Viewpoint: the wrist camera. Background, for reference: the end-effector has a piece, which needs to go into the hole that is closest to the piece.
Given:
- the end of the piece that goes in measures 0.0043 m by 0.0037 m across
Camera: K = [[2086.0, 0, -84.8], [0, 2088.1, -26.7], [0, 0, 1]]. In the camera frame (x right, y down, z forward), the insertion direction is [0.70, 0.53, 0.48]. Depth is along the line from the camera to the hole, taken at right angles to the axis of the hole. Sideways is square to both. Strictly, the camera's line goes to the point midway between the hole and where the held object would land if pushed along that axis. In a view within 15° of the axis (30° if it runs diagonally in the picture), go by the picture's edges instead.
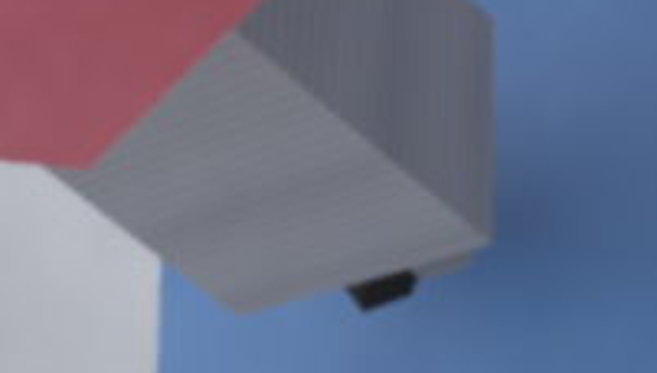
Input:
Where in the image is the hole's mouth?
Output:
[385, 263]
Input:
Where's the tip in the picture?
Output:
[447, 237]
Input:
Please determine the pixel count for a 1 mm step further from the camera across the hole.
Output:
16.4
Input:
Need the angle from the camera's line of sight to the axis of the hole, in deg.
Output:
46 deg
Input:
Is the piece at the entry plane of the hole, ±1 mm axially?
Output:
Yes
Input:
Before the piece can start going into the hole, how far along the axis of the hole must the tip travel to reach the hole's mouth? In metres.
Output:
0.0002 m
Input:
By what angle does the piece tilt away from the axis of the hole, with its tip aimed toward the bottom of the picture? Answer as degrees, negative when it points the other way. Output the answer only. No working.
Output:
0
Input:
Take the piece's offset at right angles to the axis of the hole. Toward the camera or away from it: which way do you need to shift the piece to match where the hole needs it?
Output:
Away
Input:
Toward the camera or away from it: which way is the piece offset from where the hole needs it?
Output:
Toward
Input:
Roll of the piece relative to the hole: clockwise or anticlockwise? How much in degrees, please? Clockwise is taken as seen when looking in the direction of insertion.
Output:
Clockwise, 5 deg
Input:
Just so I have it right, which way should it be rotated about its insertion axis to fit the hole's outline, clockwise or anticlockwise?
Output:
Anticlockwise
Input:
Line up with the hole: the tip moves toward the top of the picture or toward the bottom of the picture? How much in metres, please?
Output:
Down, 0.0025 m
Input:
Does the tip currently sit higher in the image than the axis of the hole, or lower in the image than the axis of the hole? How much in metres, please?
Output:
Higher, 0.0025 m
